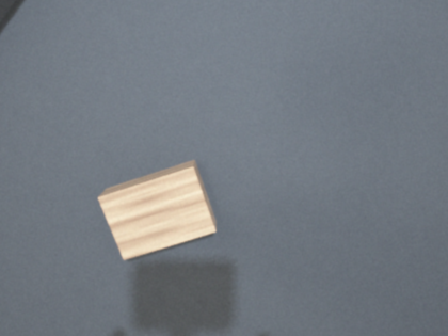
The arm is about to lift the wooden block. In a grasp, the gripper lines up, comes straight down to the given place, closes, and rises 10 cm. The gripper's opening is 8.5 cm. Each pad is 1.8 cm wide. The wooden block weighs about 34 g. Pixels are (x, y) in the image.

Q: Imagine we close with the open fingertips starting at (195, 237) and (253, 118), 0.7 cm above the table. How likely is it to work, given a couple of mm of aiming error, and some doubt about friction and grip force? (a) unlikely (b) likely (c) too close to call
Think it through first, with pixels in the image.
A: Way in: a finger hits the wooden block at (181, 241).
Answer: a
